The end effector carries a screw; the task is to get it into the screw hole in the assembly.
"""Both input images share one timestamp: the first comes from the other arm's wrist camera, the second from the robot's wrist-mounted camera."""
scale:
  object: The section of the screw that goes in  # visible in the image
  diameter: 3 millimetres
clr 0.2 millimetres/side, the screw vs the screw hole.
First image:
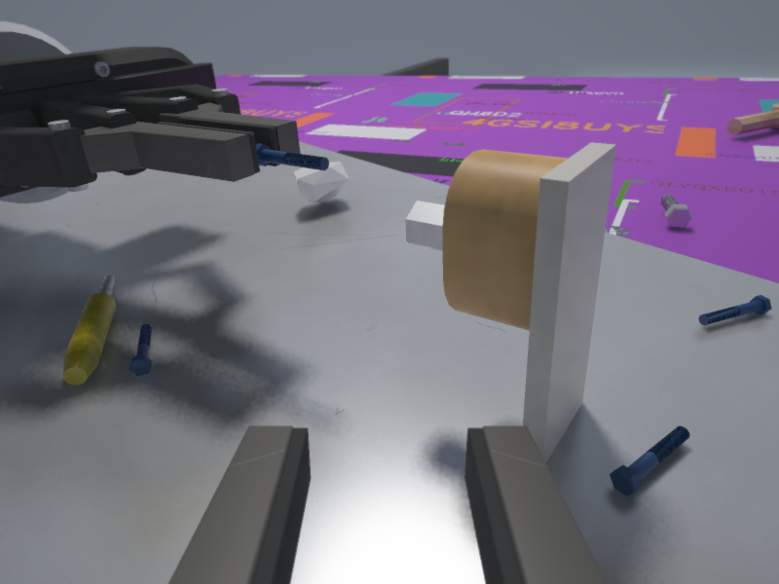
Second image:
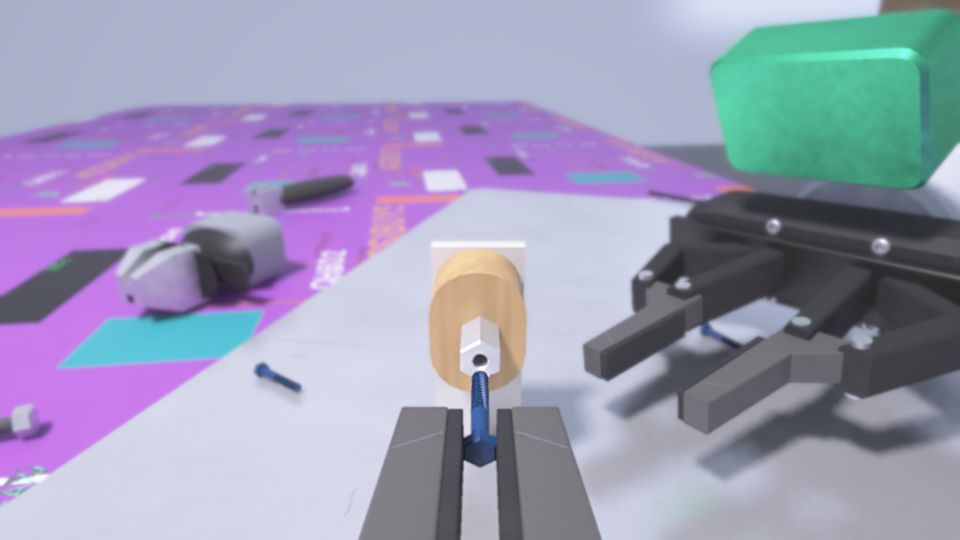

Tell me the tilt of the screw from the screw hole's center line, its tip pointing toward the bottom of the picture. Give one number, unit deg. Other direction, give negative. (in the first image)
0
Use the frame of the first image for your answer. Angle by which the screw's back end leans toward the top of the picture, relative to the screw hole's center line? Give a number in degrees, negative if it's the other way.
0
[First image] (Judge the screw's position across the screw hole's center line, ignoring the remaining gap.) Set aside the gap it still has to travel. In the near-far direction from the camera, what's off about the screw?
It's too near the camera.
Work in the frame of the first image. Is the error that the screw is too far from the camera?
No
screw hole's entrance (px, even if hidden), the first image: x=416, y=223
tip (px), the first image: x=325, y=164
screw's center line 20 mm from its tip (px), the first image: x=260, y=154
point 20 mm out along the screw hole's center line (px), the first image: x=340, y=209
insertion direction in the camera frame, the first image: [0.82, 0.23, -0.53]
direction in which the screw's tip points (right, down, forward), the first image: [0.82, 0.23, -0.52]
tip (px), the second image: x=480, y=377
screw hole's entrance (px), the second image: x=480, y=361
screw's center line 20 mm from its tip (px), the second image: x=480, y=450
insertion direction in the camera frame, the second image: [0.00, -0.35, 0.94]
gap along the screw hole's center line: 2.32 cm
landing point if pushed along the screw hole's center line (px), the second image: x=480, y=320
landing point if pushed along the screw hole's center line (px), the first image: x=414, y=176
